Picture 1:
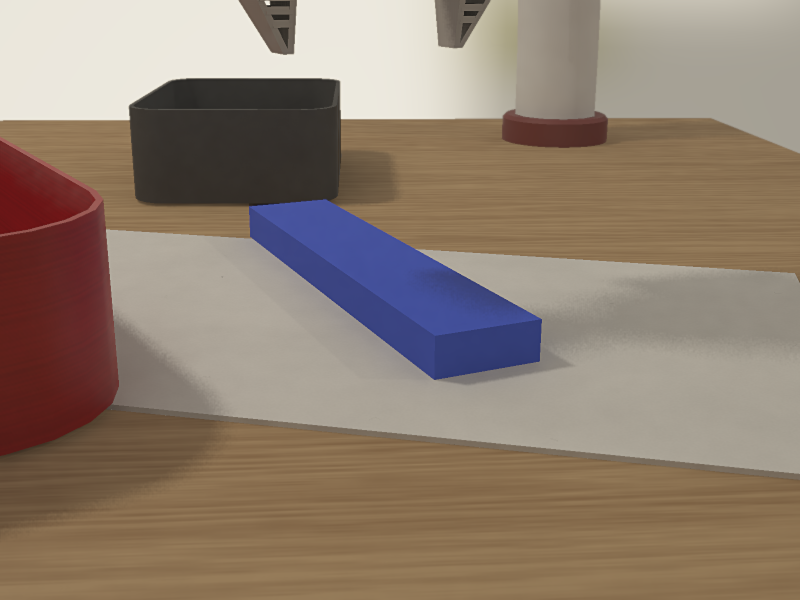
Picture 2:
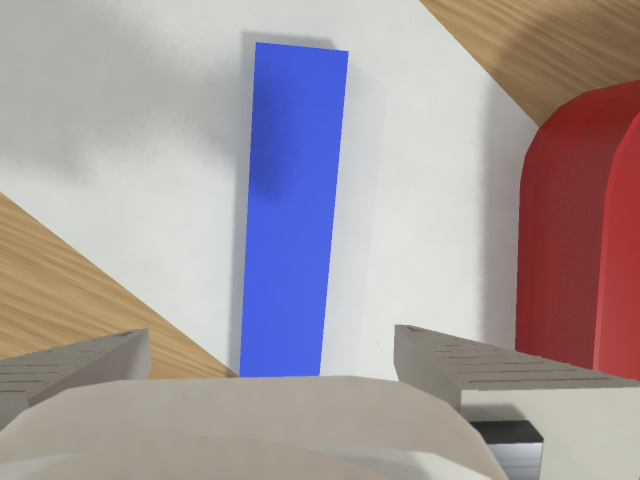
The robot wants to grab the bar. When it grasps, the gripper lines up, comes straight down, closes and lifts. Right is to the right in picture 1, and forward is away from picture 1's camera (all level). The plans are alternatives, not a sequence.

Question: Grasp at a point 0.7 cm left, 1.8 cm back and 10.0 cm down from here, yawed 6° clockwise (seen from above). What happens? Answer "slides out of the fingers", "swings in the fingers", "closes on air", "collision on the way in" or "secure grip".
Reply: secure grip

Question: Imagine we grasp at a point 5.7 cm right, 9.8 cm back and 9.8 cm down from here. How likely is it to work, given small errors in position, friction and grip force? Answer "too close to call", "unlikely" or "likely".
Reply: likely

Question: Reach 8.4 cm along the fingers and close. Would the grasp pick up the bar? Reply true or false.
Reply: false

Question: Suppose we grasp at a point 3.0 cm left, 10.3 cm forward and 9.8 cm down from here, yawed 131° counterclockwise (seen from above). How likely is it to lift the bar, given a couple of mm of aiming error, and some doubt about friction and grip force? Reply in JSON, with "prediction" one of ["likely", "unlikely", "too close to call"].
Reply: {"prediction": "unlikely"}

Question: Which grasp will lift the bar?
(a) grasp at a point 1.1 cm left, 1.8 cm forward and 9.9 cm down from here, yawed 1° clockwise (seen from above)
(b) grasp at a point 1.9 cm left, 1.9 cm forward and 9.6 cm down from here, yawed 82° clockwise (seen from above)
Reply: (a)

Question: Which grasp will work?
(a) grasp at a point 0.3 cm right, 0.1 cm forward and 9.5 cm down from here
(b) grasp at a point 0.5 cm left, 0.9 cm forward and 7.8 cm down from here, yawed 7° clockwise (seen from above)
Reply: (a)

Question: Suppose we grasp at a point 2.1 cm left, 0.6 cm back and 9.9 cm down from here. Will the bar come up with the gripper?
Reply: No.

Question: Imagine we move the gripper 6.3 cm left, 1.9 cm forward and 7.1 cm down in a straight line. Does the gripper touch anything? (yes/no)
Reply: no

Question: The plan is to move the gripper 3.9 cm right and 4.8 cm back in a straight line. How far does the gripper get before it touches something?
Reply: All the way

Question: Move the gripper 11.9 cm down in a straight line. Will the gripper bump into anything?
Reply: Yes.

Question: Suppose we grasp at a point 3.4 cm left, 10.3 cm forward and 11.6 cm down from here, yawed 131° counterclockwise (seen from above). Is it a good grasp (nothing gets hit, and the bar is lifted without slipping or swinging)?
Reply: No

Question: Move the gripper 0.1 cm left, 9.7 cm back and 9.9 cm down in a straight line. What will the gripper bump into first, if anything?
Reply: The bar

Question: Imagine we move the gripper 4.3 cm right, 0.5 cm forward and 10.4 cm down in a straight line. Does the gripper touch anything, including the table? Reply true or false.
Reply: true
